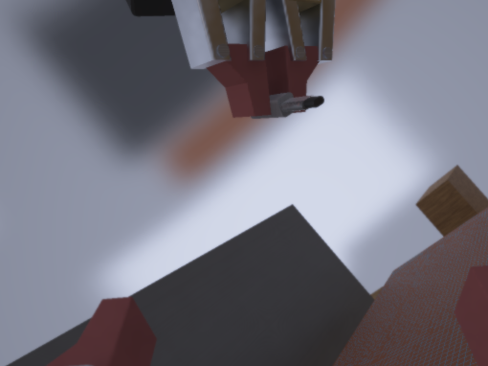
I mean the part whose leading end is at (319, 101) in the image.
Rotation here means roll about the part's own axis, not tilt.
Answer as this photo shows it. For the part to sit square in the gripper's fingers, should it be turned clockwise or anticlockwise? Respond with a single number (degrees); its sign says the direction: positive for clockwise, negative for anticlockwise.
23
